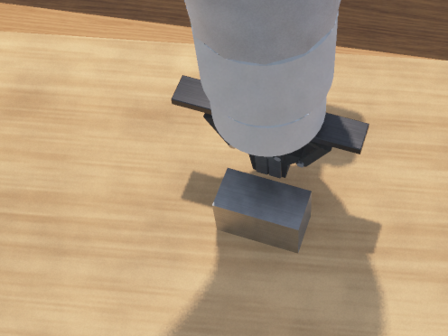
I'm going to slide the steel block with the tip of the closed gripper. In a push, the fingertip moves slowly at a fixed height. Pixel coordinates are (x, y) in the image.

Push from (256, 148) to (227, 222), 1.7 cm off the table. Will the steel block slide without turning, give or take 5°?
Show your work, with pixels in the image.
In the image, it goes mostly down.
The center of mass is at (263, 210).
The push's line passes left of the center of mass.
Pushing down, left of the center of mass, turns it counterclockwise.
Answer: No.
